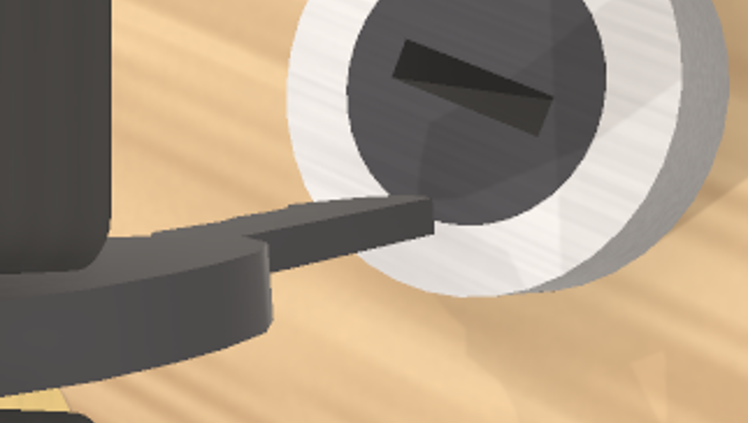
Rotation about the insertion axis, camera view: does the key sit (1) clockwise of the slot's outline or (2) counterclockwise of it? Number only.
2
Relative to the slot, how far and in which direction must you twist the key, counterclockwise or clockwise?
Twist it 25° clockwise.
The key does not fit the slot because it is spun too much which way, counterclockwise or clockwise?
counterclockwise
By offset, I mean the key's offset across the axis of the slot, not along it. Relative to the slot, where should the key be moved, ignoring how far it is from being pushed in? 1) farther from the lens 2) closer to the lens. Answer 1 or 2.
2
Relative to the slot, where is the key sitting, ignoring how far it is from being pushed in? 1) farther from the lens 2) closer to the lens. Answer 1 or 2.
1
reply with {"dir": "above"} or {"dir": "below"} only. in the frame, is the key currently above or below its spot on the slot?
{"dir": "below"}
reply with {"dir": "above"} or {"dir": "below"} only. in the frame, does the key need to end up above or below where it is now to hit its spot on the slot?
{"dir": "above"}
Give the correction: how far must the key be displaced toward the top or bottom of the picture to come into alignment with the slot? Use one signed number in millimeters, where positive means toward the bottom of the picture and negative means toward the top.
-7.0 mm
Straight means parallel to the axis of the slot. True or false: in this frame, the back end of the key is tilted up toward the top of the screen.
False
